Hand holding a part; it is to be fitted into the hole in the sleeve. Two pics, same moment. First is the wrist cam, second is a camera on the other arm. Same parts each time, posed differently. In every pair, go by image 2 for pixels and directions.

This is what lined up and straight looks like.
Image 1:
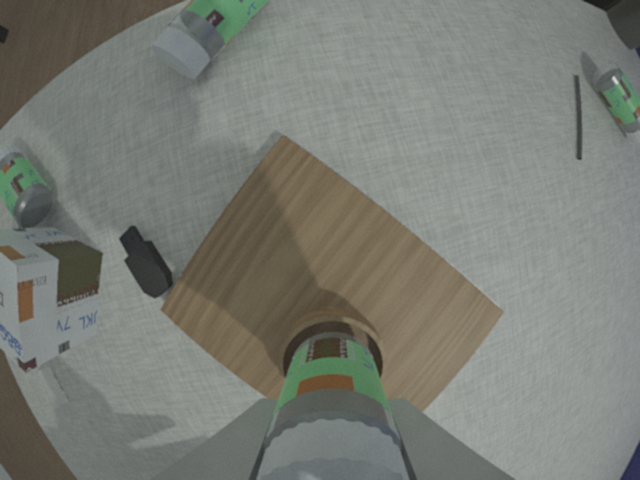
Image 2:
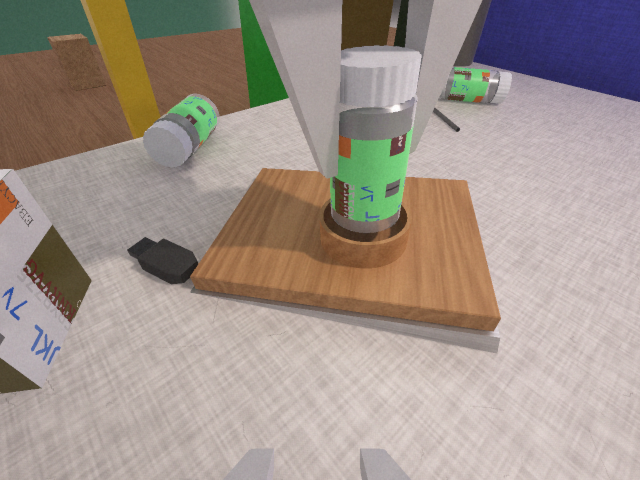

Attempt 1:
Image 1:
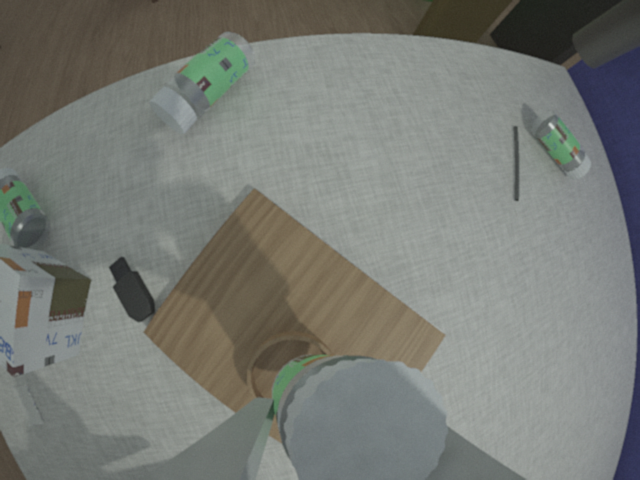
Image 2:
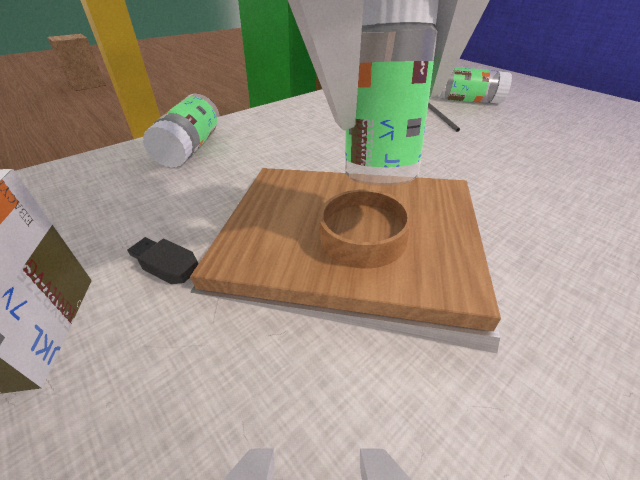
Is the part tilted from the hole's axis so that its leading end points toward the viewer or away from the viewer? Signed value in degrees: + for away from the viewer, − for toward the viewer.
-14
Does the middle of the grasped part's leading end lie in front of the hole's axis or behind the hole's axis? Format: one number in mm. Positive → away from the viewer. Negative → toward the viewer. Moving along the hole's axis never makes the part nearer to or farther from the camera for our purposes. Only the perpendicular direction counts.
4.9
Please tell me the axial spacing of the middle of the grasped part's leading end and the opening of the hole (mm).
19.0 mm

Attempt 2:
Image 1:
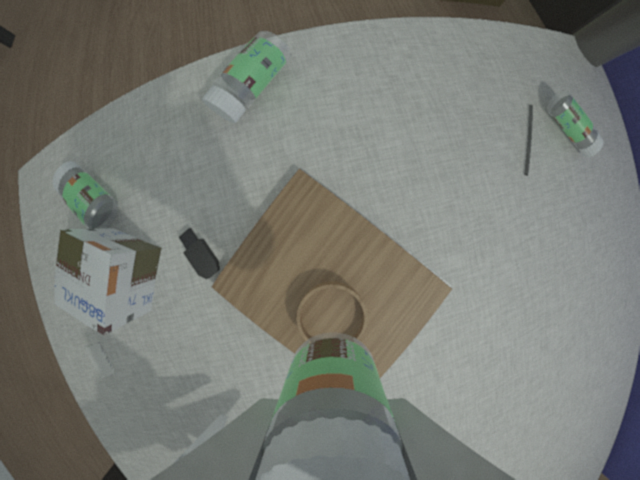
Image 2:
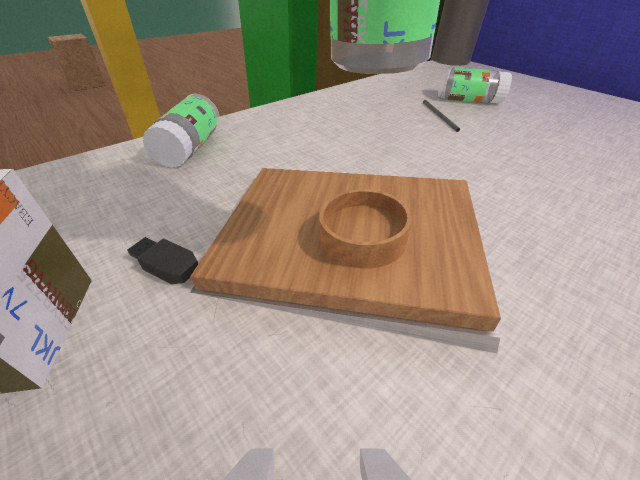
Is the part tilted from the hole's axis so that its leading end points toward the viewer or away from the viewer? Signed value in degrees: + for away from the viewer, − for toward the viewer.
0
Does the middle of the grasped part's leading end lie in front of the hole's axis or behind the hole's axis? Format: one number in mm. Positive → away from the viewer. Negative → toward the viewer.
-1.8
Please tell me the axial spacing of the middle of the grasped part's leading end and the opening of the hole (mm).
67.6 mm

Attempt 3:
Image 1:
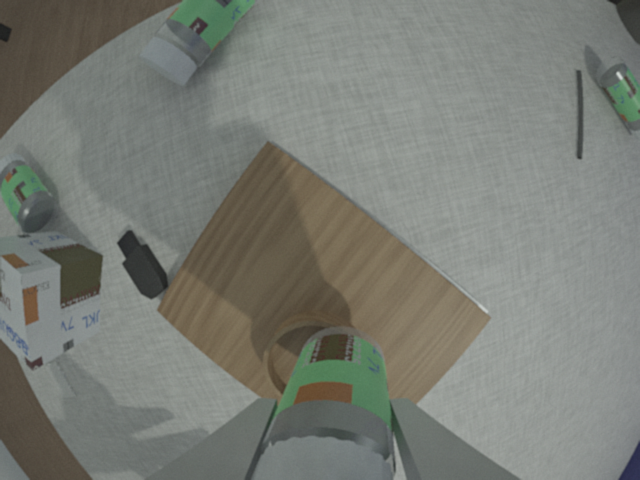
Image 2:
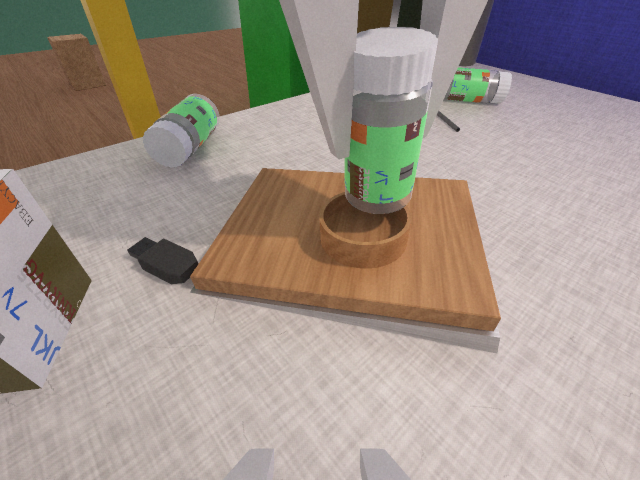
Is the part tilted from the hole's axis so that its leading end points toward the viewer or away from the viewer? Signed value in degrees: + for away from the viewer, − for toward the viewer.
6
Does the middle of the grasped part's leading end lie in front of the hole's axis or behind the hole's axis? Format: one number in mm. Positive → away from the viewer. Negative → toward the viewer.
12.1
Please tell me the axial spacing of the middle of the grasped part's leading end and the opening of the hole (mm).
4.1 mm

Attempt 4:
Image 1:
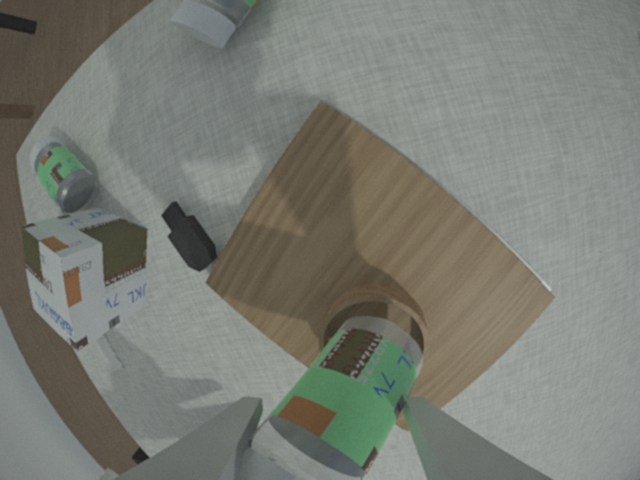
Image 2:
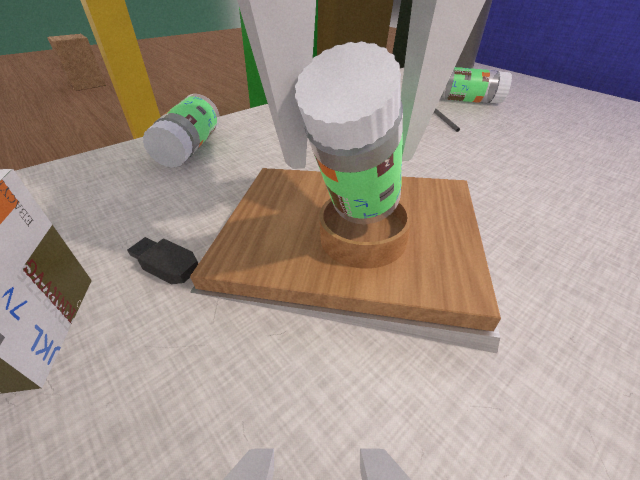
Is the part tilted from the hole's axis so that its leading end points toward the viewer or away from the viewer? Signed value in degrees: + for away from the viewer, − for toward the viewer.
27
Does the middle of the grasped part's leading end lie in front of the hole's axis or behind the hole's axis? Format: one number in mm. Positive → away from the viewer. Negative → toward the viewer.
6.4
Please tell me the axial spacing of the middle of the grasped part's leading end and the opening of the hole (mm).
7.0 mm
